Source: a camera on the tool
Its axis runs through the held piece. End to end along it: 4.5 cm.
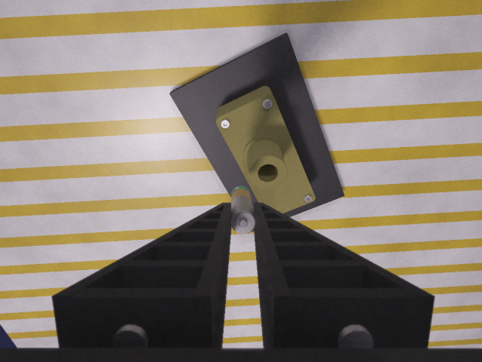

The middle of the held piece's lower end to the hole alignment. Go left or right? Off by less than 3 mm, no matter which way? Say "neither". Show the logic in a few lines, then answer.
Tip at (240, 194), hole at (267, 173)
Gap along the axis ≈ 18.6 mm
Pushed straight in, it lands at (239, 178)
Its miss has a component of 28.7 px left
Scale that way ≈ 1.63 px/mm
Offset = 28.7 / 1.63 = 17.6 mm
Answer: right

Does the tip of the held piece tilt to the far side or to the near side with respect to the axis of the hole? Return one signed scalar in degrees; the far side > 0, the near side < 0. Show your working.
If it were straight, the held piece would be seen about 33° from end-on
It's seen about 16° from end-on
Its rear end leans 33 - 16 = 17° to the near side, so its tip points to the far side
Answer: 17

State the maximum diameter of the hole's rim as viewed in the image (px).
20

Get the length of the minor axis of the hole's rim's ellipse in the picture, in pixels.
18

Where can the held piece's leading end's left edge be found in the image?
(231, 196)

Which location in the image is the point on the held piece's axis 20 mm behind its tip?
(241, 205)

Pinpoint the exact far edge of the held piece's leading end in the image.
(242, 203)

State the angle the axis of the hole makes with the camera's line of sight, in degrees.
30

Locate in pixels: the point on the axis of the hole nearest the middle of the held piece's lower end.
(271, 189)
